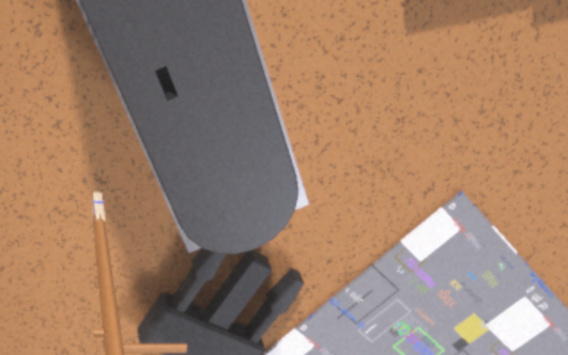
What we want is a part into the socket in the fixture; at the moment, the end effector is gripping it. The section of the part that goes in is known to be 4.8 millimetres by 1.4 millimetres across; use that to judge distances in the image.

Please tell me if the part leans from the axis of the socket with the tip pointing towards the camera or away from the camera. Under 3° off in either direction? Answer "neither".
Towards

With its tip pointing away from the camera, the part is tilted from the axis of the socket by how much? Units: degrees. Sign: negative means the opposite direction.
-8

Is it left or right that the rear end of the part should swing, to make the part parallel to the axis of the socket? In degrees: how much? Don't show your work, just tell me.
0°

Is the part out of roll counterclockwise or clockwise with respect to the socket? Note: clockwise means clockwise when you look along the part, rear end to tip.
Clockwise

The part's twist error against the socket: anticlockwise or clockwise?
The twist error is clockwise.

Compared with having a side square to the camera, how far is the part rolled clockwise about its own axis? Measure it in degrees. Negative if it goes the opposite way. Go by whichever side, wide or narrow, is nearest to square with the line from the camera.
10

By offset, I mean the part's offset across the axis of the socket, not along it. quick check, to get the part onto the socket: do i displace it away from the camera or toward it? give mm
toward the camera, 15.1 mm
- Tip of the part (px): x=96, y=200
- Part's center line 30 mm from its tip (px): x=111, y=325
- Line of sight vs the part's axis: 36°
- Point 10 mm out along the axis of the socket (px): x=174, y=108

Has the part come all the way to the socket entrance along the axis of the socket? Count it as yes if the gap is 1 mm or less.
No
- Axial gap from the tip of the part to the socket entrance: 0.0053 m
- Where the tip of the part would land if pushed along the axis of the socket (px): x=94, y=186
